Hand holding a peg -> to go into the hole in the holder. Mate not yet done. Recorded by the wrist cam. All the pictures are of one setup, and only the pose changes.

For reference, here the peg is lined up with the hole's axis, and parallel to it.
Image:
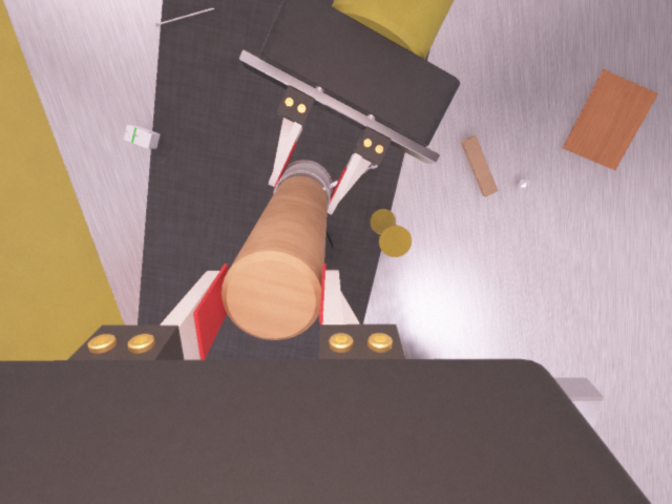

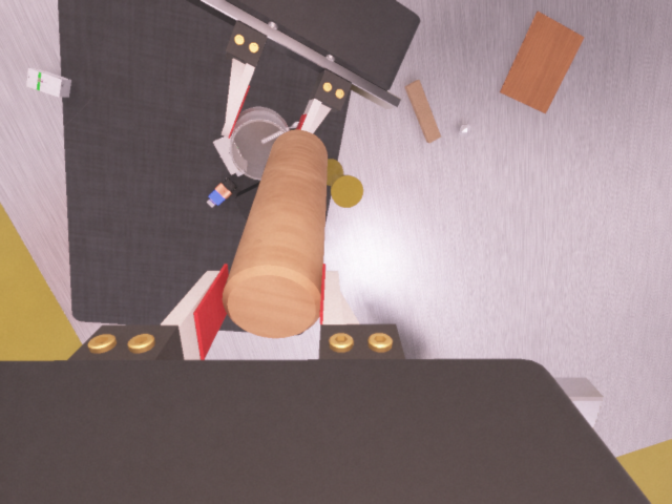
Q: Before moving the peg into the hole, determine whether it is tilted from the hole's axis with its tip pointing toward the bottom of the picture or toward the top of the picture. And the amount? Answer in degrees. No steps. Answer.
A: 7.6° up
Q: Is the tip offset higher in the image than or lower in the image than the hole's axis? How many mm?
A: 2.1 mm lower
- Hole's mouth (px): (261, 150)
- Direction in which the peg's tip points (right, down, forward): [0.00, -0.59, 0.81]
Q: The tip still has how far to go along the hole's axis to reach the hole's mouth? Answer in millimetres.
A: Can't tell exactly from nearly end-on: roughly 0 to 17 mm. A look from the side would help.

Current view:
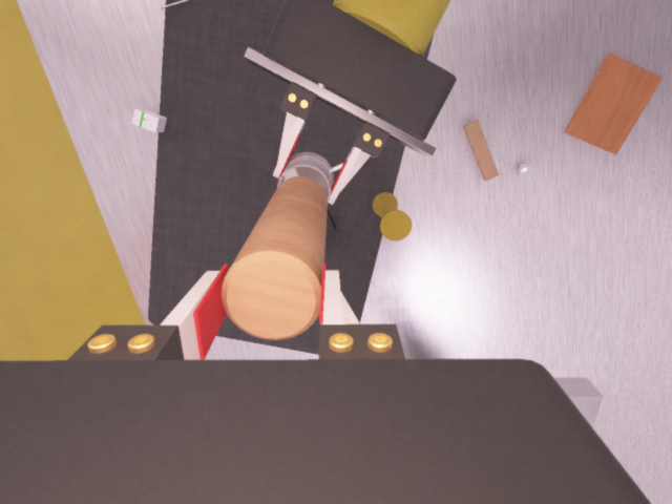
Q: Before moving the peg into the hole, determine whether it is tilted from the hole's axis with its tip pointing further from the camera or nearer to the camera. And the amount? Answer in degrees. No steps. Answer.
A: 3.5° further
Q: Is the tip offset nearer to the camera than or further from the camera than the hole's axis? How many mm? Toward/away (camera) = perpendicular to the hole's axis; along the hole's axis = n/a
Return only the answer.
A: 0.2 mm nearer
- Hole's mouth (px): (304, 191)
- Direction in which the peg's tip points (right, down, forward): [-0.01, -0.37, 0.93]
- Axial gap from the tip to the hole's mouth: 22.1 mm

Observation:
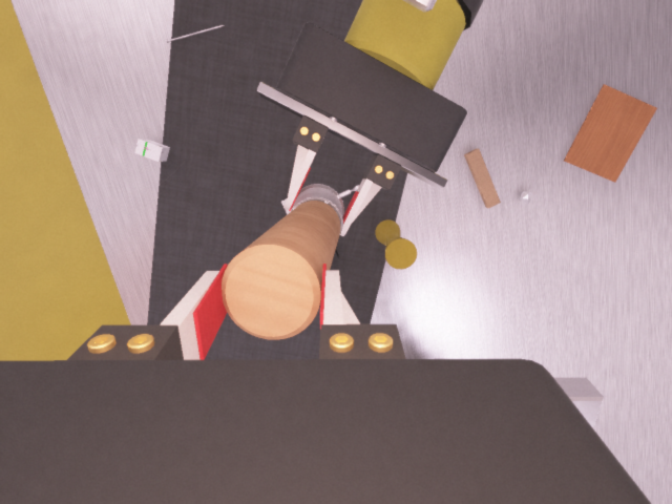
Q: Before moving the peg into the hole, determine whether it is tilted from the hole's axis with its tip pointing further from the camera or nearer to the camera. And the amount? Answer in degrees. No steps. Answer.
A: 7.1° further
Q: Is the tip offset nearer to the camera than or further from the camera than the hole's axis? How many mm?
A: 2.4 mm nearer
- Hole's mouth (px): (315, 223)
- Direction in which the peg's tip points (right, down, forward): [0.07, -0.24, 0.97]
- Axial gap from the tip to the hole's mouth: 12.4 mm

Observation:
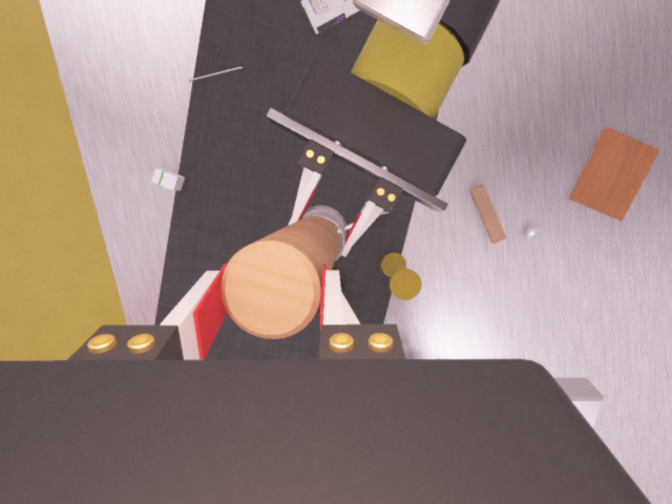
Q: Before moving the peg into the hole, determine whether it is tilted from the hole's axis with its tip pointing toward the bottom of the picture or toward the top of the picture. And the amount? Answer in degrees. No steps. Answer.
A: 6.7° down
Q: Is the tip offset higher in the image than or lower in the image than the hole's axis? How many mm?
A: 4.1 mm higher
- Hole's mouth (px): (318, 241)
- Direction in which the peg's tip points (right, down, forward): [0.06, -0.16, 0.99]
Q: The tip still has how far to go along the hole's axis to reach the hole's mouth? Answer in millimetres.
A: Can't tell exactly from nearly end-on: roughly 0 to 26 mm. A look from the side would help.

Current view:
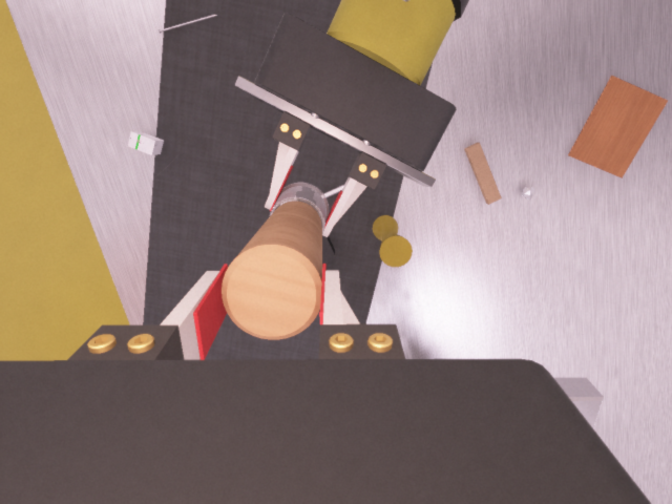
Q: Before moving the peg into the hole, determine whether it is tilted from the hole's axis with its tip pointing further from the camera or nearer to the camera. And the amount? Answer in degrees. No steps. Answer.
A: 9.8° further
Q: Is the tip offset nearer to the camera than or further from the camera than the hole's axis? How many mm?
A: 0.0 mm
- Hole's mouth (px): (296, 224)
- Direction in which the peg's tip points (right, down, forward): [-0.04, -0.24, 0.97]
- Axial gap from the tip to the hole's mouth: 3.5 mm

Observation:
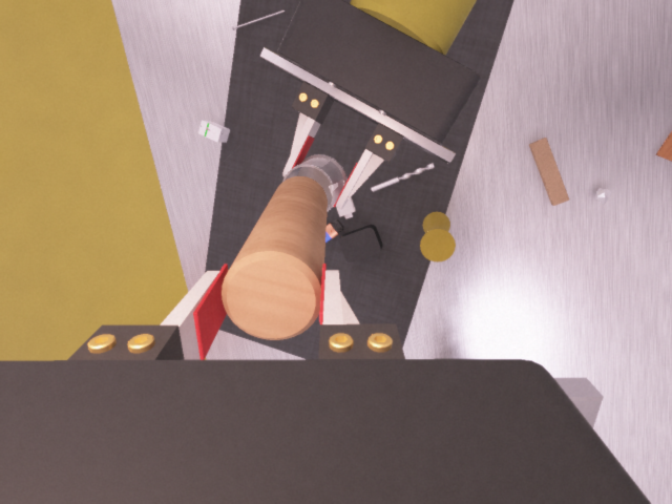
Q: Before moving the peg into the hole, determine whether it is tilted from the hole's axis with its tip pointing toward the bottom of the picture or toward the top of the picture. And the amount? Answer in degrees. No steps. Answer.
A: 0.1° up
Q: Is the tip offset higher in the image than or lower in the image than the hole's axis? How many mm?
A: 2.6 mm lower
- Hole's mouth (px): (307, 192)
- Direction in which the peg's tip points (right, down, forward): [-0.01, -0.37, 0.93]
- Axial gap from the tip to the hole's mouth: 13.3 mm
